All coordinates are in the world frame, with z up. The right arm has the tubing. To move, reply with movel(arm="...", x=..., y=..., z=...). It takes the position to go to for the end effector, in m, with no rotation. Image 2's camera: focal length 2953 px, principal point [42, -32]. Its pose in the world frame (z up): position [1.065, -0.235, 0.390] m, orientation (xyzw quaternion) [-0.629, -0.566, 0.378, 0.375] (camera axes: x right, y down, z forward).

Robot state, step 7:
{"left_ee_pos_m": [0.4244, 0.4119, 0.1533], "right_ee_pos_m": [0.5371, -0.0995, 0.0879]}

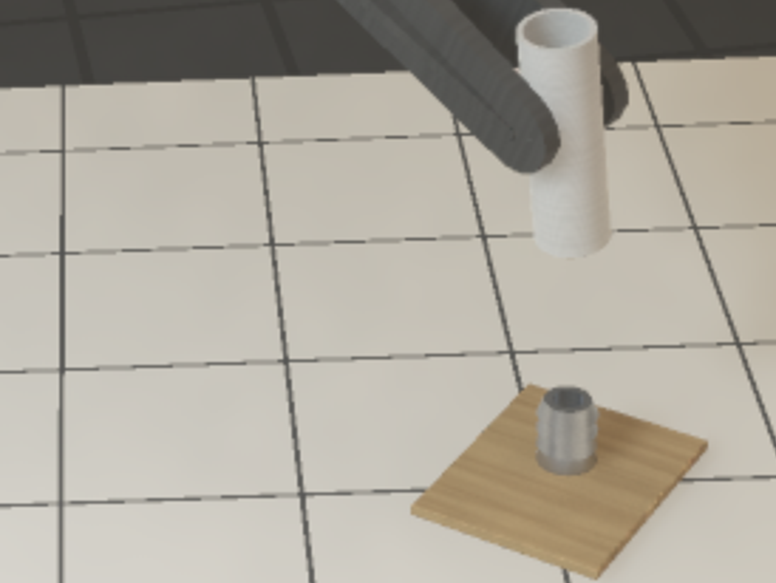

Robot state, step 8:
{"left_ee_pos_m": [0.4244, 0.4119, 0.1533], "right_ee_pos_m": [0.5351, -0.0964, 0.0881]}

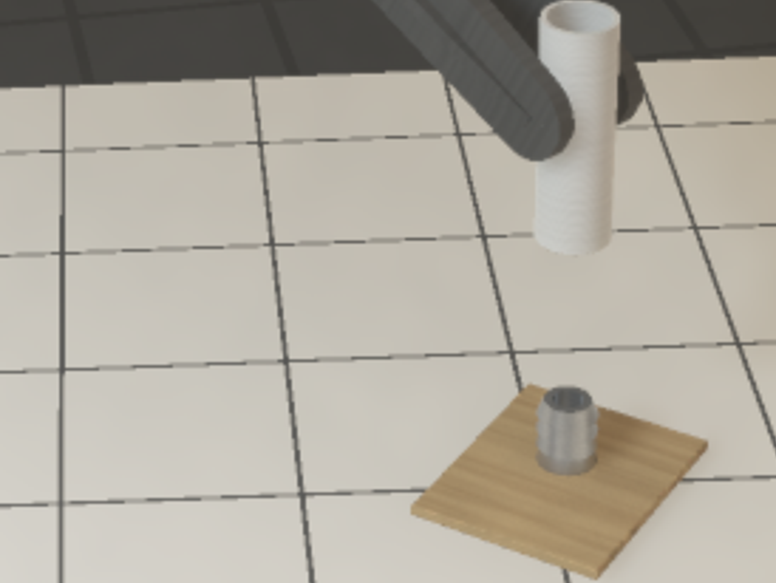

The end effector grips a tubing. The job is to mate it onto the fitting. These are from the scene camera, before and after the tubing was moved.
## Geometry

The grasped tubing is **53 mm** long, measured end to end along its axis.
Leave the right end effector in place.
movel(arm="right", x=0.5351, y=-0.0964, z=0.0881)
